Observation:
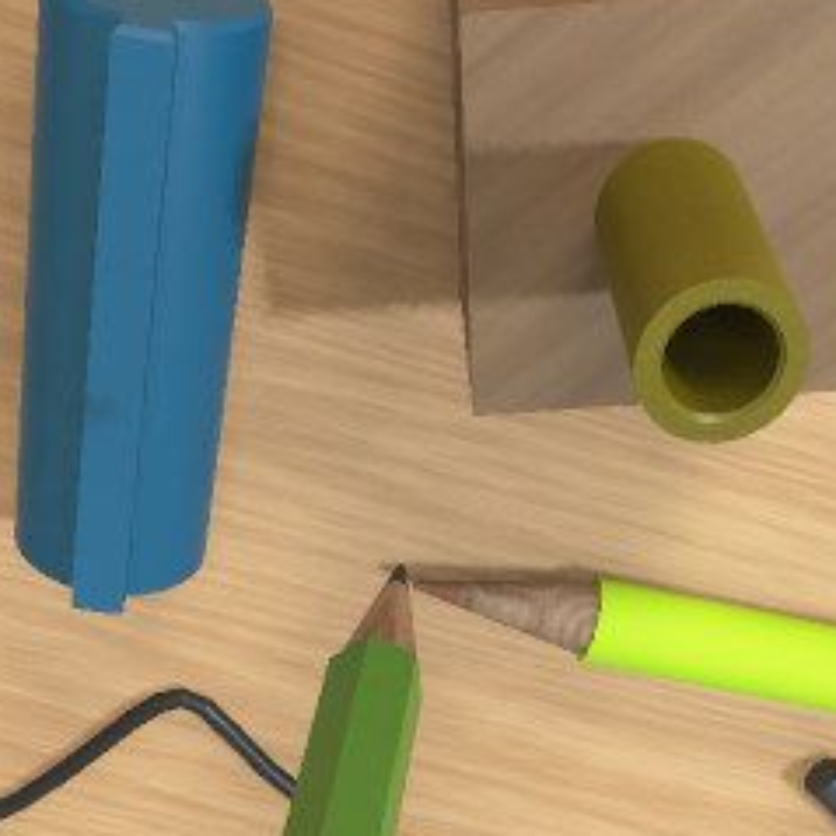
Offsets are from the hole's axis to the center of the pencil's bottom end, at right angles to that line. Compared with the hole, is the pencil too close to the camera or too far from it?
Too far

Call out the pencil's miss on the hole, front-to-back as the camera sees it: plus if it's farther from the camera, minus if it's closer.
+15.7 mm

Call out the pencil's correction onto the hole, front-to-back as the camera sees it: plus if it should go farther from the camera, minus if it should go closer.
-15.7 mm

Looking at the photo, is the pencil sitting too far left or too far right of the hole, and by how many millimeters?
Too far left, 37.5 mm

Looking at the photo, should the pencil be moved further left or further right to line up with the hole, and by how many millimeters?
Further right, 37.5 mm

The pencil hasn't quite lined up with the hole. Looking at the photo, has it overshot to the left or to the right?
It has overshot to the left.

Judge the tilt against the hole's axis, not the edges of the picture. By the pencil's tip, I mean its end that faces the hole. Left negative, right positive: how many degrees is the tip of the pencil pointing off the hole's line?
8°
